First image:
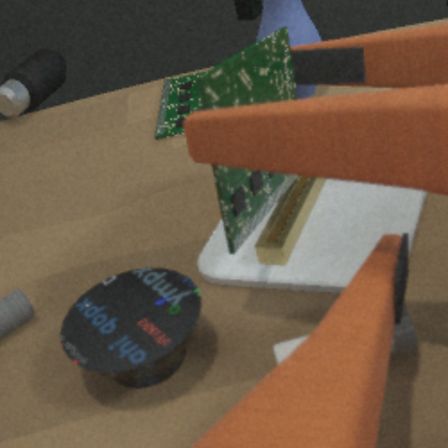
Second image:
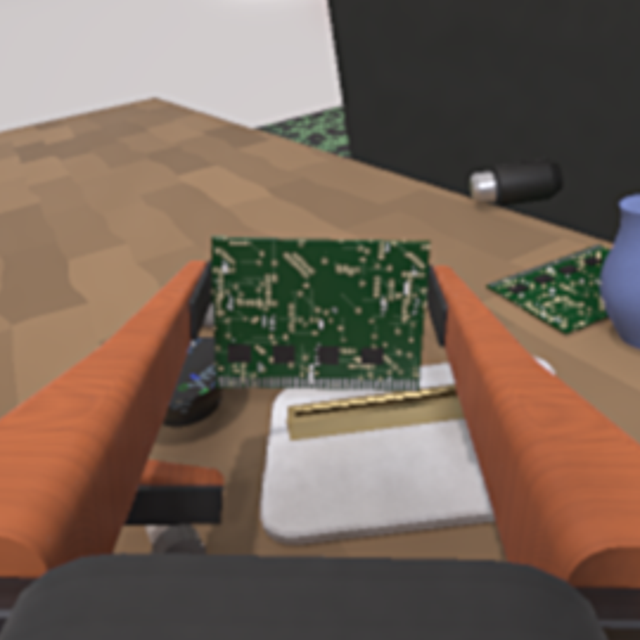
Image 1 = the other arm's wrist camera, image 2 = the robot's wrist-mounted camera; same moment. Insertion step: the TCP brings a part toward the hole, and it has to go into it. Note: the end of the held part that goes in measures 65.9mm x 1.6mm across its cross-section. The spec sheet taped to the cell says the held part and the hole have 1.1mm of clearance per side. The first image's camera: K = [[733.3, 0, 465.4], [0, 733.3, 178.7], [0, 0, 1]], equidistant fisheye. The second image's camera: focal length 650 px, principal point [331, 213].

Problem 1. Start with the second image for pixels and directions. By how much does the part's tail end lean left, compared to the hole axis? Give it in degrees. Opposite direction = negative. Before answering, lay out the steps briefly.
Leading end at [317, 388]
50 mm back along its center line: [320, 244]
If it were straight, that would be at [291, 248]
The difference has a component of 29.5 px right
At about 3.34 px/mm, that's 29.5 / 3.34 = 8.8 mm
Its tail end leans asin(8.8 / 50) = 10° that way, so its leading end points left
Answer: -10
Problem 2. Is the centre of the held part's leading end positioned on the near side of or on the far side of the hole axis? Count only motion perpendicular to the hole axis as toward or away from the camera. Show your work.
The second image: leading end at [317, 388], hole at [398, 400]
The first image: leading end at [271, 206], hole at [300, 183]
Let g be the gap along the axis, d the offset away from the second image's camera, and s the offset to the right in the second image
s ≈ -25.3 mm
In the second image it looks 6.6 mm out along the axis: 0.8 g + 0.59 d + 0.04 s = 6.6
In the first image it looks -10.7 mm across the axis (right is positive): -0.94 d + 0.33 s = -10.7
Solving: g = 7.7 mm, d = 2.5 mm
Answer: Far side
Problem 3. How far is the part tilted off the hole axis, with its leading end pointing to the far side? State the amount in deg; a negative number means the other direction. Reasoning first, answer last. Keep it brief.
If it were straight, the part would be seen about 56° from end-on
It's seen about 57° from end-on
Its tail end leans 57 - 56 = 1° to the far side, so its leading end points to the near side
Answer: -1
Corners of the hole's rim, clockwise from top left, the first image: [321, 135], [330, 135], [276, 242], [265, 241]
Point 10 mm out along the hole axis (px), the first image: [296, 159]
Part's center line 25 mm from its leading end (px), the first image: [259, 132]
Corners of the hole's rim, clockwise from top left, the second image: [295, 409], [501, 382], [504, 389], [295, 417]
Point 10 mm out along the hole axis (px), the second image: [394, 374]
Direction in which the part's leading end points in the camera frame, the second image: [-0.02, 0.95, 0.31]
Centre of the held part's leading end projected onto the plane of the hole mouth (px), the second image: [321, 408]
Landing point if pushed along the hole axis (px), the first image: [276, 225]
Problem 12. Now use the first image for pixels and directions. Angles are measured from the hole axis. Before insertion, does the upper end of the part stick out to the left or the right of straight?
right
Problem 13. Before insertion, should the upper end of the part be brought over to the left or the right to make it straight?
left
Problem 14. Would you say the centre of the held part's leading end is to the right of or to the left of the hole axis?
Left
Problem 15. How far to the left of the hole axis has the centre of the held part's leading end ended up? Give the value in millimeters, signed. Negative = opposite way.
11.3
